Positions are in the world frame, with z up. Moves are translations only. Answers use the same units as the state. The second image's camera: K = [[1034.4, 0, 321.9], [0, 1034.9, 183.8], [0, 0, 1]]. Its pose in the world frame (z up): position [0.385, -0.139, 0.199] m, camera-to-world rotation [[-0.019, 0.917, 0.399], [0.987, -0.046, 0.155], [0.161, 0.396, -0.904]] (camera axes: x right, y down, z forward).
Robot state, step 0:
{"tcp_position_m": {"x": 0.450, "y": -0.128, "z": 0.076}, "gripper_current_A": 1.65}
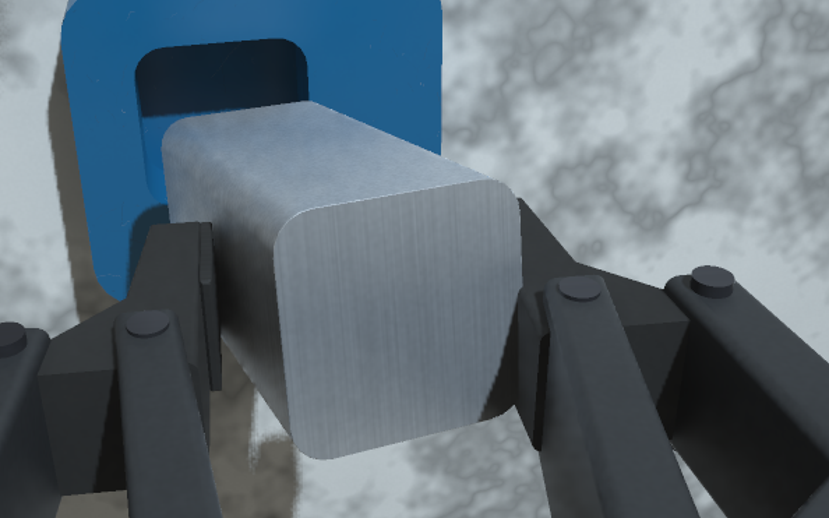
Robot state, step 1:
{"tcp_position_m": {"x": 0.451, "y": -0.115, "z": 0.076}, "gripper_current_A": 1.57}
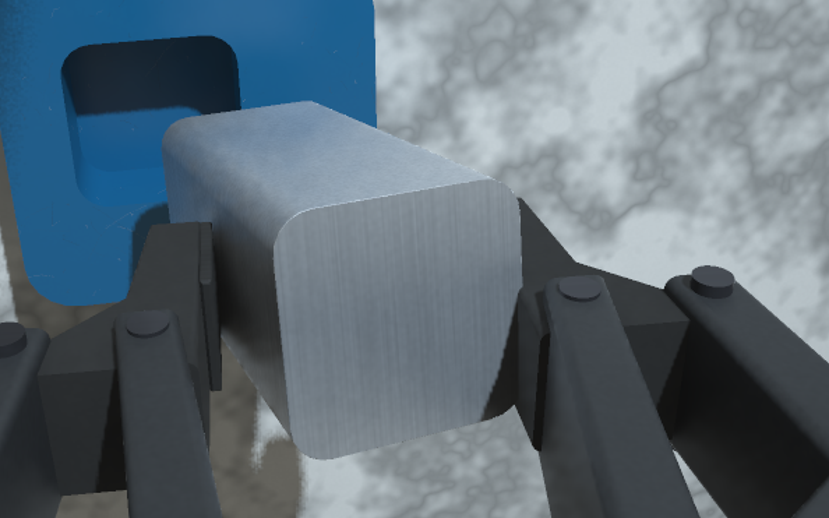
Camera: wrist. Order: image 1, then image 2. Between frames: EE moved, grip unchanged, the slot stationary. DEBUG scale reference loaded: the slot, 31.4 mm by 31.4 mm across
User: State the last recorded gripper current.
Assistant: 1.57 A
